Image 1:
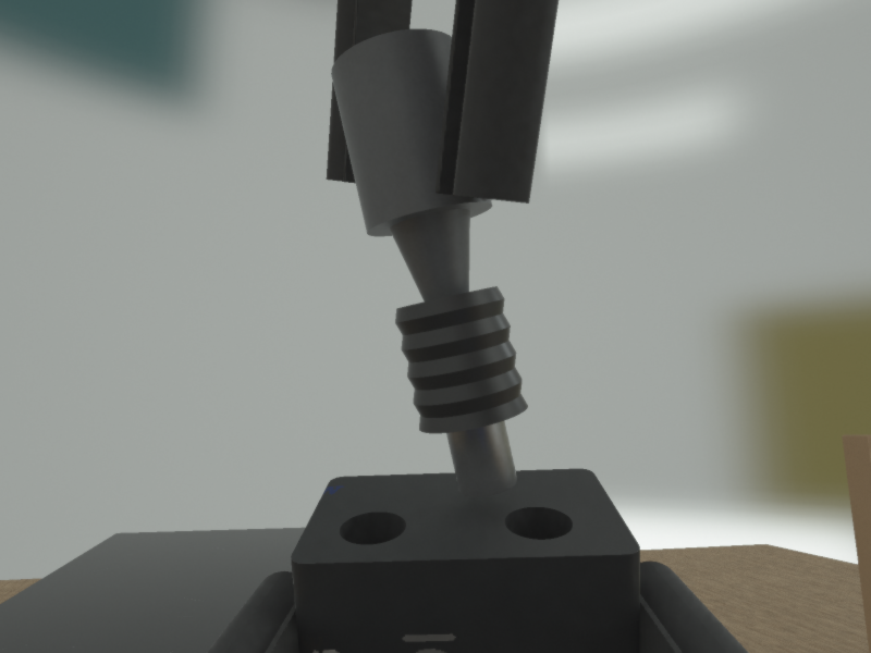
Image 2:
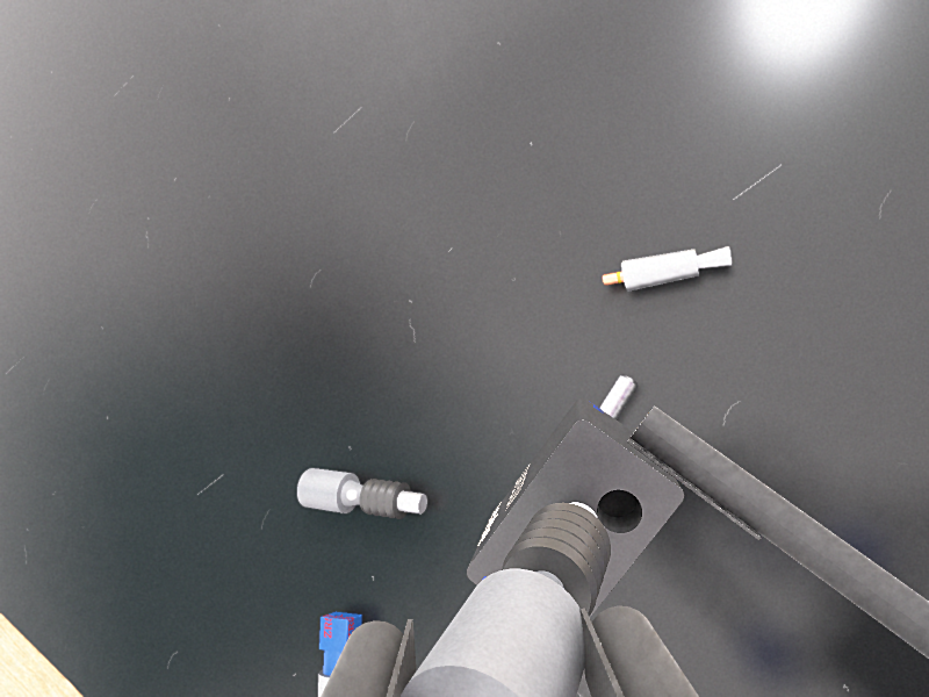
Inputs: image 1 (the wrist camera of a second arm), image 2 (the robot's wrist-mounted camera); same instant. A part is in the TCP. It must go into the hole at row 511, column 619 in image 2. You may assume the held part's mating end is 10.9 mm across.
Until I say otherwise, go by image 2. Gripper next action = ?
Swing the part's back end 11 degrees right and 4 degrees to the near side, pivoting on its leading end. Move the part 10.7 mm right and 1.2 mm to the near side. Then slide it straight in.
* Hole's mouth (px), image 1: [538, 522]
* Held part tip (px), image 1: [488, 486]
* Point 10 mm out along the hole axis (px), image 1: [537, 466]
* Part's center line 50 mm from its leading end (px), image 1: [429, 217]
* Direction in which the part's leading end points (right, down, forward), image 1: [0.22, 0.98, 0.03]
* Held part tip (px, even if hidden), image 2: [578, 521]
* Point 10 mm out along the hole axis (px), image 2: [622, 524]
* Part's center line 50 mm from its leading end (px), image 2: [525, 631]
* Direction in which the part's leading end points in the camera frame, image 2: [0.37, -0.13, 0.92]
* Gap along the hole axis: 3.5 mm
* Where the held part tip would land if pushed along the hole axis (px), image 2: [578, 517]
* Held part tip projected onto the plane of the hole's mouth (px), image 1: [489, 504]
